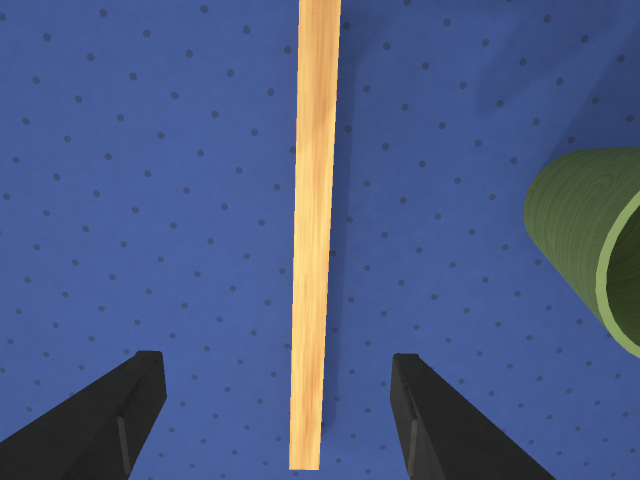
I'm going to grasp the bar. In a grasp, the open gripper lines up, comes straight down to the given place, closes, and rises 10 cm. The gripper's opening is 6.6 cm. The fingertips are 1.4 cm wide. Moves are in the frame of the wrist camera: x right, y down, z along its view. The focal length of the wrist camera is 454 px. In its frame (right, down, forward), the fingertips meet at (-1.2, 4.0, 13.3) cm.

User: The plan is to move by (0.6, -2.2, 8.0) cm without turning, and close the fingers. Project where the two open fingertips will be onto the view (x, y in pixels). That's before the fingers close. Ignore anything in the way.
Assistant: (236, 277) and (377, 278)

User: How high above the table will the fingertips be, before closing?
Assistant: 2.7 cm

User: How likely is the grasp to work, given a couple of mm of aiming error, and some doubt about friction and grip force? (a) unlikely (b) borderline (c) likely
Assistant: a
